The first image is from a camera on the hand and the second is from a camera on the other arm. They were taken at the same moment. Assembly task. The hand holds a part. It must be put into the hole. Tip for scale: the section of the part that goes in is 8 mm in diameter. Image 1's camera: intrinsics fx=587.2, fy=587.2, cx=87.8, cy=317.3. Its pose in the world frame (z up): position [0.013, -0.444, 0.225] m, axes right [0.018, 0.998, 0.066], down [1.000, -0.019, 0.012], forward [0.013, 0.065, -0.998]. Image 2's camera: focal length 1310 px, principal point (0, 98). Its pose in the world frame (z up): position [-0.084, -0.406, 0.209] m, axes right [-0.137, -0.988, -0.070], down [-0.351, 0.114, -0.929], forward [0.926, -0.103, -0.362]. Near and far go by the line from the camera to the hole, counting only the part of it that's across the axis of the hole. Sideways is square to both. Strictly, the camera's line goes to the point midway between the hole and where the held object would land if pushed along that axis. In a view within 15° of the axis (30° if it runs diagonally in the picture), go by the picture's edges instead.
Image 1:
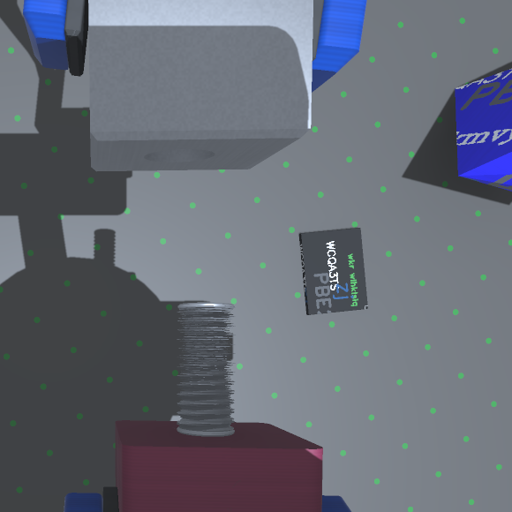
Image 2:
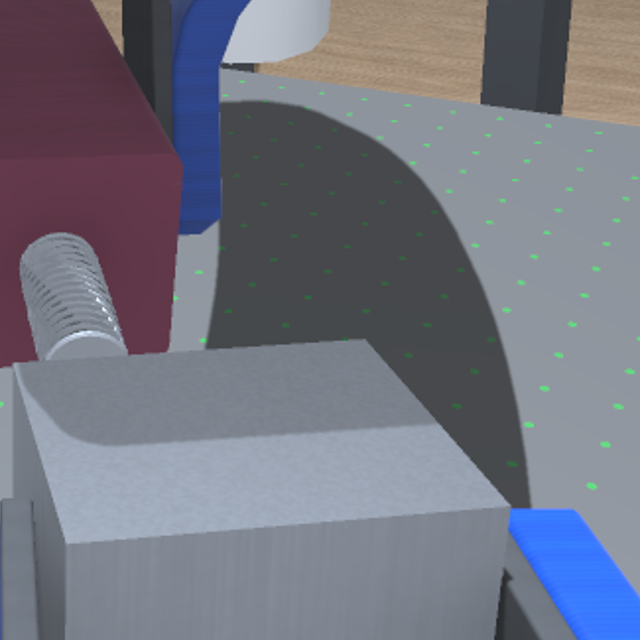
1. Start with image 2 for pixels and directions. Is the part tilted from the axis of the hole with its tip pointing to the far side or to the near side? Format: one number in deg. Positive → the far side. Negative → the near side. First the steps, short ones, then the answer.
Tip at (86, 371)
50 mm back along its center line: (19, 124)
If it were straight, that would be at (8, 177)
The difference has a component of 44.9 px to the near side
At about 7.68 px/mm, that's 44.9 / 7.68 = 5.8 mm
Its rear end leans asin(5.8 / 50) = 7° that way, so its tip points to the far side
=> 7
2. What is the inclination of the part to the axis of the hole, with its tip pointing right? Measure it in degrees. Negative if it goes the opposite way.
-4
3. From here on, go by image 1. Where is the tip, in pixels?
(206, 304)
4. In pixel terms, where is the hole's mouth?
(179, 156)
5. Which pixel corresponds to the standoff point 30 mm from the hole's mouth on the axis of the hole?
(179, 378)
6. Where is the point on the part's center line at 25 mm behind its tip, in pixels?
(205, 487)
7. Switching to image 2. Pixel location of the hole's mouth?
(193, 485)
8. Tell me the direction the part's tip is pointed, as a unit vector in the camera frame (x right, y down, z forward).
[0.10, 0.41, -0.91]
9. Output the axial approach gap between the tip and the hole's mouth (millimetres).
19.9 mm
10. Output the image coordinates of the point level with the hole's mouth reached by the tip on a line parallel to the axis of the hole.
(140, 502)
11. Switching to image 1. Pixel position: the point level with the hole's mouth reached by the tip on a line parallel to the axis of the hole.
(206, 157)
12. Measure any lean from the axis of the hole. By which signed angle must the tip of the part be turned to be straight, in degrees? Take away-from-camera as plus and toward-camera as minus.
-8°
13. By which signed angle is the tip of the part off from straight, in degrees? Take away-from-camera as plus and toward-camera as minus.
+8°
